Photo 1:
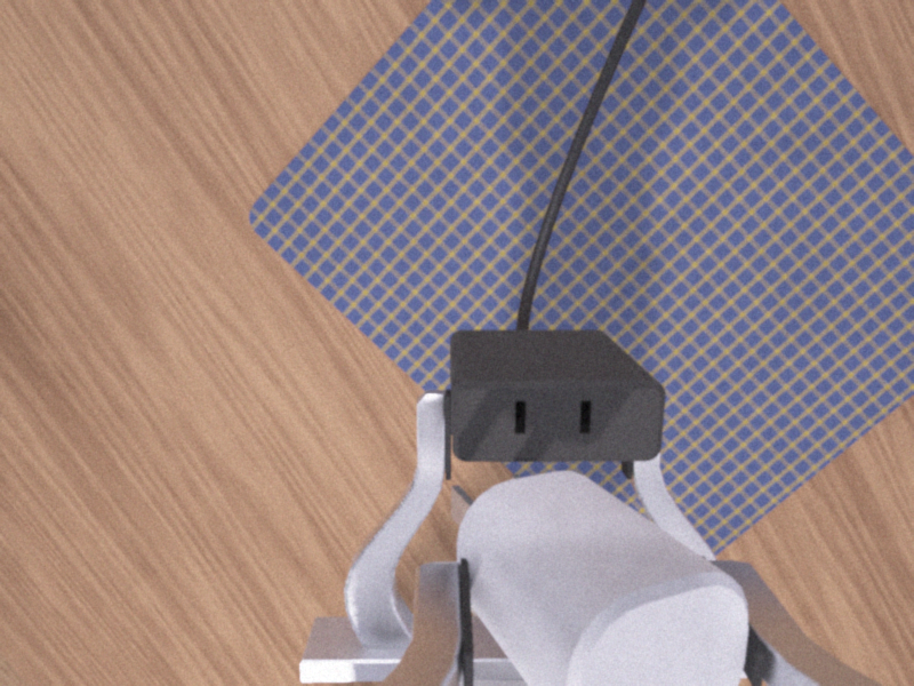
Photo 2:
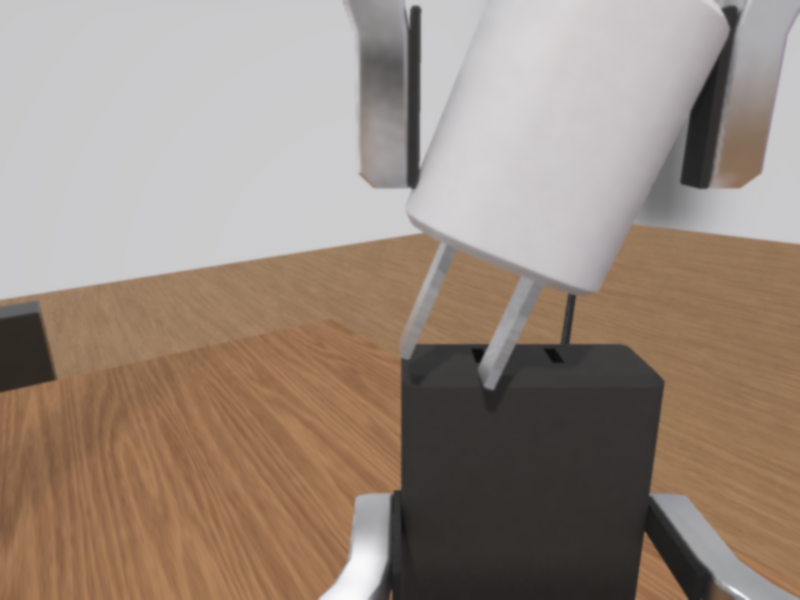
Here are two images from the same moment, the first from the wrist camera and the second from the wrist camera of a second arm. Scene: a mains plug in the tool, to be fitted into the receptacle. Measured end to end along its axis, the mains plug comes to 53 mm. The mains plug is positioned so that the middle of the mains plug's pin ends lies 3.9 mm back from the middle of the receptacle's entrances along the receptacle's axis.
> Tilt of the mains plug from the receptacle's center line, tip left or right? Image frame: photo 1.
left
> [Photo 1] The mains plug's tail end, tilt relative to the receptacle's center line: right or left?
right
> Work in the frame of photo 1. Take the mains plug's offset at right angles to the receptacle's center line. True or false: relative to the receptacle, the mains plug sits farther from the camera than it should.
True
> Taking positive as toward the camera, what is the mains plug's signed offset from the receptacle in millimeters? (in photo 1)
-10.1 mm
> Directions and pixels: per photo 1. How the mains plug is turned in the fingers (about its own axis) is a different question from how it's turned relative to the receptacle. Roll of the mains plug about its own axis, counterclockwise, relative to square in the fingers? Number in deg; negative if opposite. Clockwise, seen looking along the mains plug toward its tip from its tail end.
0
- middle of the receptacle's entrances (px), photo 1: (553, 417)
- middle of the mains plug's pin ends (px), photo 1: (484, 494)
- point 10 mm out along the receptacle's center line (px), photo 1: (561, 436)
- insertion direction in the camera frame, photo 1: [-0.02, -0.23, 0.97]
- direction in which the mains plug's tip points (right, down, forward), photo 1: [-0.39, -0.21, 0.90]
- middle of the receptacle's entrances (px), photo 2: (516, 355)
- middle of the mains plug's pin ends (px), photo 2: (444, 366)
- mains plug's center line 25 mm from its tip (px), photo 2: (517, 204)
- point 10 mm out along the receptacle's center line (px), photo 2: (519, 299)
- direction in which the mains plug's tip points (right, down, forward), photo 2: [-0.37, 0.89, 0.25]
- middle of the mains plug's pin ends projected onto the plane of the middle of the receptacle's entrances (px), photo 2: (443, 391)
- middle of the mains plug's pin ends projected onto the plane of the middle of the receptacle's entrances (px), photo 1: (483, 485)
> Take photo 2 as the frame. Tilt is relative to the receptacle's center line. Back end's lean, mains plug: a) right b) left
a
